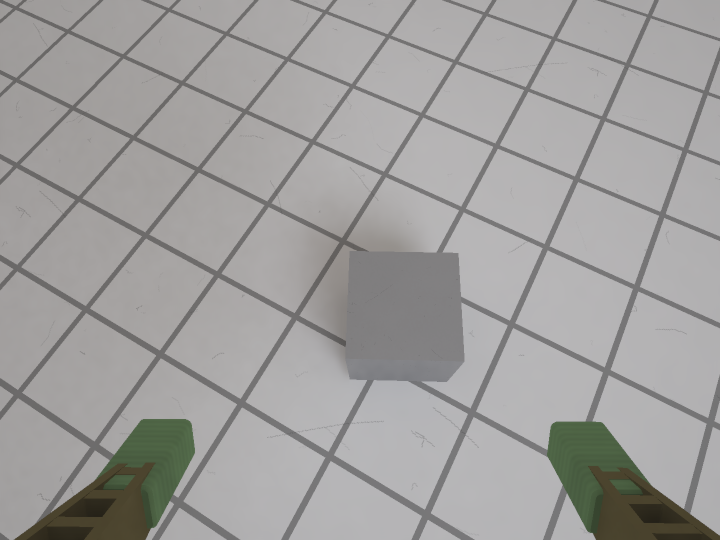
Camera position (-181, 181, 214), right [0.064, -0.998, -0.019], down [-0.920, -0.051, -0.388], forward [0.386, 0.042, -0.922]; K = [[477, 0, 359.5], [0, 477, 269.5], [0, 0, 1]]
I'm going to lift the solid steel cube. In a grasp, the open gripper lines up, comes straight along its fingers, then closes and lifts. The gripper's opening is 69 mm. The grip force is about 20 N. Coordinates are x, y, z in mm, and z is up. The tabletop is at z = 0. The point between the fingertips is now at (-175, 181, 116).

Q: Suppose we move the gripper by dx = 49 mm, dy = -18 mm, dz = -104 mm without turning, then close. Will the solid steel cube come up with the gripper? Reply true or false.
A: true

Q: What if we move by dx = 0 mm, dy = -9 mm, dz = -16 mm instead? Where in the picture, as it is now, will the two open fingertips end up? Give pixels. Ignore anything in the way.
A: (255, 443) and (562, 446)

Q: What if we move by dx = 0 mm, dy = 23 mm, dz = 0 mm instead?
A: (81, 429) and (431, 431)

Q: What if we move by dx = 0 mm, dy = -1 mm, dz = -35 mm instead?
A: (241, 445) and (504, 447)

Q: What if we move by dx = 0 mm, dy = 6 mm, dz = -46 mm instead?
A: (228, 445) and (470, 447)
